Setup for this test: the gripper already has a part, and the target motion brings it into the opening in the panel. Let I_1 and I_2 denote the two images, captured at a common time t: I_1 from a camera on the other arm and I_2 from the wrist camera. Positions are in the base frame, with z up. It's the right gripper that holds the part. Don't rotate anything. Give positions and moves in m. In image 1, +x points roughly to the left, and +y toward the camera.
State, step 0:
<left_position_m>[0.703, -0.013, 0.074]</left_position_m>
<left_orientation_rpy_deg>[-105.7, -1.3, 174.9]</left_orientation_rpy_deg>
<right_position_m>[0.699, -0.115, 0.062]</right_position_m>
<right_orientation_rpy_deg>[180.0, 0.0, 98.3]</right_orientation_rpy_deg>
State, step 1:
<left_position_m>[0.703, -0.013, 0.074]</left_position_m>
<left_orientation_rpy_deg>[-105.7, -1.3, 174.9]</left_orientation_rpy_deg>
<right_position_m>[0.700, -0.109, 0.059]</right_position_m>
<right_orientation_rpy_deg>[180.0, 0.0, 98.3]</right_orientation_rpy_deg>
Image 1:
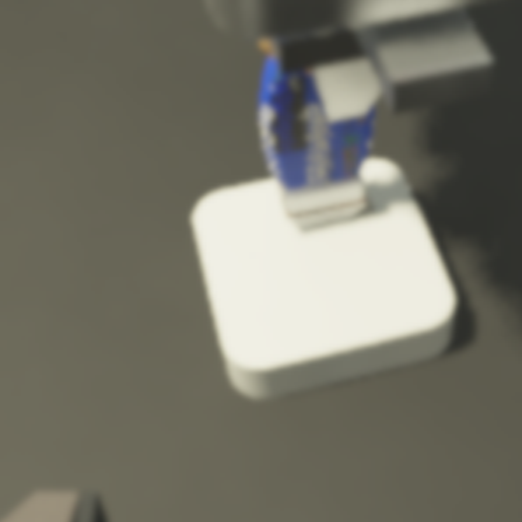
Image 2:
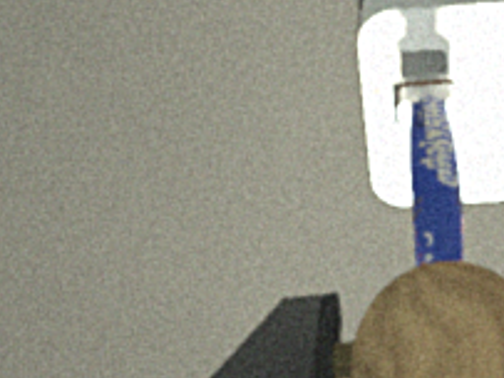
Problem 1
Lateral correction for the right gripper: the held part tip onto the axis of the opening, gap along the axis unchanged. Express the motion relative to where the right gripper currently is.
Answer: [-0.003, -0.002, 0.000]

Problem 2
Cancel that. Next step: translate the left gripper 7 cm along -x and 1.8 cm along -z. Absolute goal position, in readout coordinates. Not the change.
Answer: [0.633, -0.013, 0.056]
